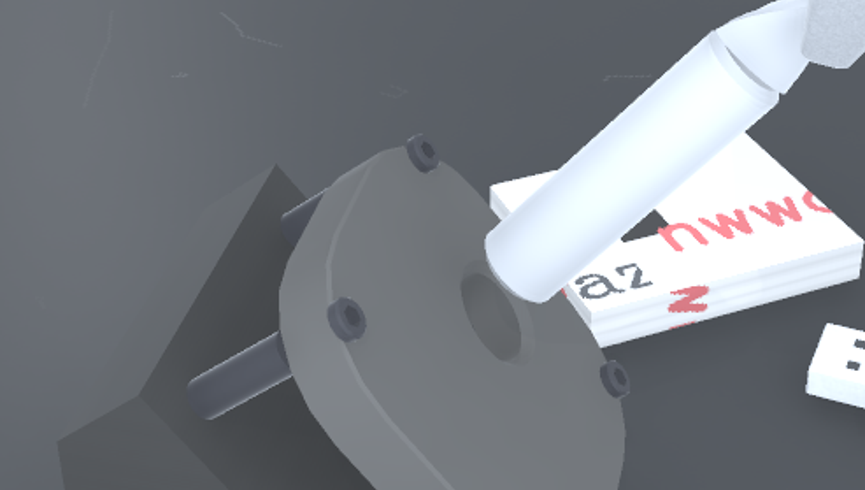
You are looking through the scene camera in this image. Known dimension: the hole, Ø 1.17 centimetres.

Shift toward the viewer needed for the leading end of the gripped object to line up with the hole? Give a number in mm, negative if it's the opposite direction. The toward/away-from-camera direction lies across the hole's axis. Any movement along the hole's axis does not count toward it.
-1.9
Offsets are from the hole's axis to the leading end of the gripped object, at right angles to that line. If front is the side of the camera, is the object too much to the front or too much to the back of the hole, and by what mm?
Too much to the front, 1.9 mm.
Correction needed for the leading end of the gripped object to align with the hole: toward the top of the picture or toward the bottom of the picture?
Down
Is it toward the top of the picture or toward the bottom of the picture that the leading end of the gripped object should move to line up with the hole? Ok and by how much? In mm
3.6 mm down
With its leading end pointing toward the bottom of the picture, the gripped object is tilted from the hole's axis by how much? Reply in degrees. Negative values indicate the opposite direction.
11.5
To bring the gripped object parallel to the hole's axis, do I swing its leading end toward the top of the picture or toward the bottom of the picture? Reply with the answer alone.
Up
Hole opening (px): (498,312)
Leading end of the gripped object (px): (512,271)
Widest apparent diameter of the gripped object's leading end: 71 px
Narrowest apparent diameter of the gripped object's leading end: 34 px
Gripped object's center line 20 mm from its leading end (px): (628,169)
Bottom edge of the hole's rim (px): (521,355)
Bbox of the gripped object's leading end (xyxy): [486, 242, 539, 300]
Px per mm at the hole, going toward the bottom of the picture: 8.3
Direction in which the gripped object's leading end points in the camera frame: [-0.63, 0.62, 0.47]
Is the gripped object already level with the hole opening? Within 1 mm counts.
No
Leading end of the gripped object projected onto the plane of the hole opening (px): (477,290)
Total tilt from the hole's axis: 11.5 degrees
